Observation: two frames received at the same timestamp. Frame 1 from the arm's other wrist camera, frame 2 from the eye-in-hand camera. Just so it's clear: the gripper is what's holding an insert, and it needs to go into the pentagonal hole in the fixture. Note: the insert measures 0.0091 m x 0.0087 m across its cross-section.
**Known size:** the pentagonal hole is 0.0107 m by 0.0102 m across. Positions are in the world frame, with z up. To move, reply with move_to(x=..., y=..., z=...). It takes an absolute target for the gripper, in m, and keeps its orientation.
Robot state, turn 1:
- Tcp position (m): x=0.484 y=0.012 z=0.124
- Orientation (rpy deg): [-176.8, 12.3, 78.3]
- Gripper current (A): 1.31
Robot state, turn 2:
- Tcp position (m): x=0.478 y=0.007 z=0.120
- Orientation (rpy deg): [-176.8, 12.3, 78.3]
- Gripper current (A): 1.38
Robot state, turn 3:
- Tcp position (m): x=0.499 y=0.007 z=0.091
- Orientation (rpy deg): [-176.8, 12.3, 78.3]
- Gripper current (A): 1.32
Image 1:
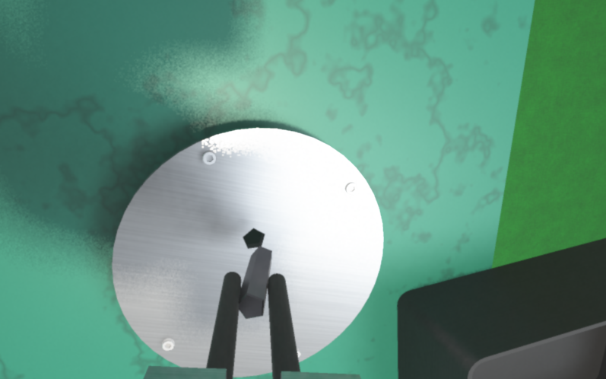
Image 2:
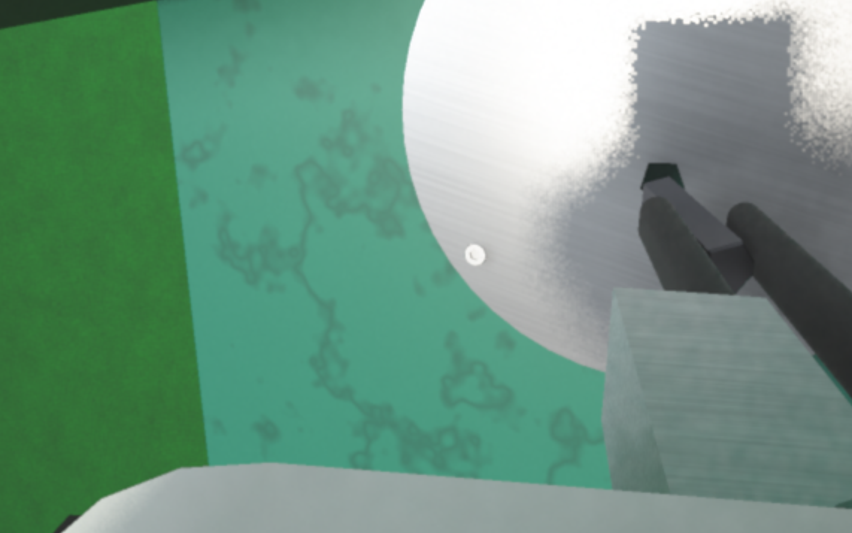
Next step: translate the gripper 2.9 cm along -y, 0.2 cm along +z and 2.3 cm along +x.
move_to(x=0.522, y=-0.022, z=0.093)

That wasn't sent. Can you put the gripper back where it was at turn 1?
move_to(x=0.484, y=0.012, z=0.124)
